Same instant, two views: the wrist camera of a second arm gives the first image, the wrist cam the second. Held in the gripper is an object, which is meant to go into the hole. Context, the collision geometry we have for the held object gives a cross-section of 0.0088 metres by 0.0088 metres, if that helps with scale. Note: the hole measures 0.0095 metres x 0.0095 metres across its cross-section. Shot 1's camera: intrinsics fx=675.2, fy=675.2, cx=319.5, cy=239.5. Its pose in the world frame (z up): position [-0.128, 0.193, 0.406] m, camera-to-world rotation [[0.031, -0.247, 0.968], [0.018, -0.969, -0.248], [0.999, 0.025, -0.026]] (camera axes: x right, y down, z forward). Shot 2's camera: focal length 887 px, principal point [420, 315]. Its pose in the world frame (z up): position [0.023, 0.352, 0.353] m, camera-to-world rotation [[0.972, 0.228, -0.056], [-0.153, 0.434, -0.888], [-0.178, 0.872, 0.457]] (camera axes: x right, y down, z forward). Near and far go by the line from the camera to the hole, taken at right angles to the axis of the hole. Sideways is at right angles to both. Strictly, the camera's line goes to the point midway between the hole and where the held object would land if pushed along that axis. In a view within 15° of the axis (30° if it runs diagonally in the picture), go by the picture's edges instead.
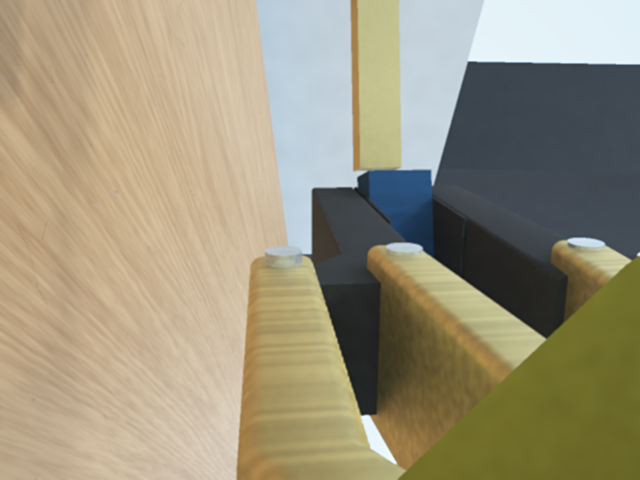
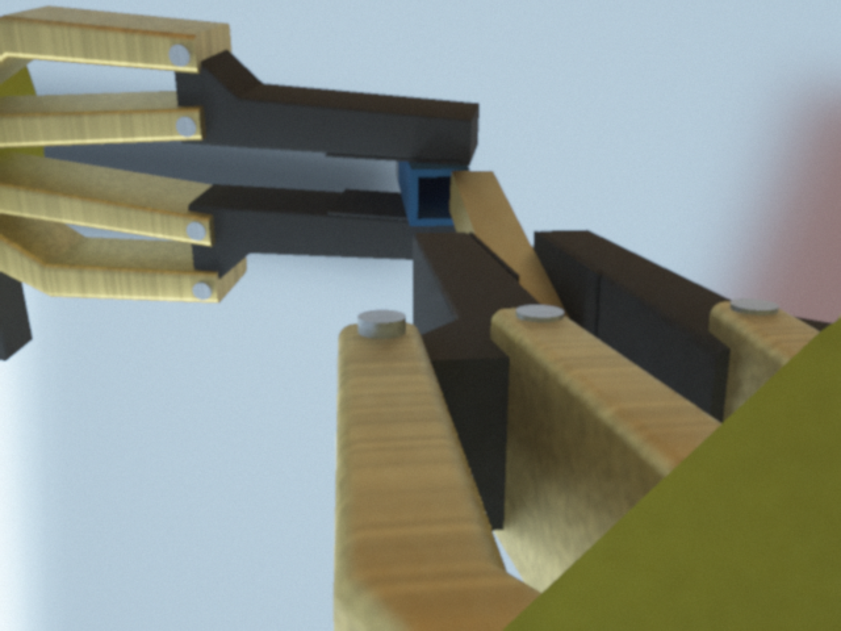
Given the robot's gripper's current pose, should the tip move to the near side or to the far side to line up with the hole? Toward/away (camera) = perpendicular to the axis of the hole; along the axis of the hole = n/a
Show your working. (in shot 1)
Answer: Shot 1: tip at [376, 169], hole at [392, 173]
Shot 2: tip at [471, 191], hole at [439, 197]
Let g be the gap along the axis, d the offset away from shot 1's camera, and s the offset to the right in shot 1
s ≈ -3.3 mm
In shot 1 it looks 1.0 mm out along the axis: 0.99 g - 0.1 d = 1.0
In shot 2 it looks 6.7 mm across the axis (right is positive): 0.81 d - 0.58 s = 6.7
Solving: g = 1.6 mm, d = 5.9 mm
Answer: near side
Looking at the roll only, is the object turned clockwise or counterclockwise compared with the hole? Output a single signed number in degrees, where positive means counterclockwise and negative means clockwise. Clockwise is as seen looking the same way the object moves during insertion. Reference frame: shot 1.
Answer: -1
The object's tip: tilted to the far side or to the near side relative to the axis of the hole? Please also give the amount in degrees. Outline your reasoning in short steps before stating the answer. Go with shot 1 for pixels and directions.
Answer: Tip at [376, 169]
30 mm back along its center line: [374, 28]
If it were straight, that would be at [372, 30]
The difference has a component of 1.2 px to the near side
At about 1.46 px/mm, that's 1.2 / 1.46 = 0.8 mm
Its rear end leans asin(0.8 / 30) = 2° that way, so its tip points to the far side
Answer: 2° to the far side
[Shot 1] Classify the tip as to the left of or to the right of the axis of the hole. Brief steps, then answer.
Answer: Tip at [376, 169], hole at [392, 173]
Gap along the axis ≈ 1.6 mm
Pushed straight in, it lands at [376, 176]
Its miss has a component of 15.9 px left
Scale that way ≈ 4.78 px/mm
Offset = 15.9 / 4.78 = 3.3 mm
Answer: left
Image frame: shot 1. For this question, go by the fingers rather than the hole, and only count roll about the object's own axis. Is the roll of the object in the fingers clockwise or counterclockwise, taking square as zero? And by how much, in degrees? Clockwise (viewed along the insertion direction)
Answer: 0°
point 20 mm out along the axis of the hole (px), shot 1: [390, 76]
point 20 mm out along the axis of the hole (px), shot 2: [452, 230]
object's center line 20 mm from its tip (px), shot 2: [484, 223]
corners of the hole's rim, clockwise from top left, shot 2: [418, 176], [462, 176], [460, 218], [417, 219]
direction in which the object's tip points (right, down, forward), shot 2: [-0.08, -0.44, 0.90]
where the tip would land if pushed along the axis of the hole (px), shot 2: [470, 188]
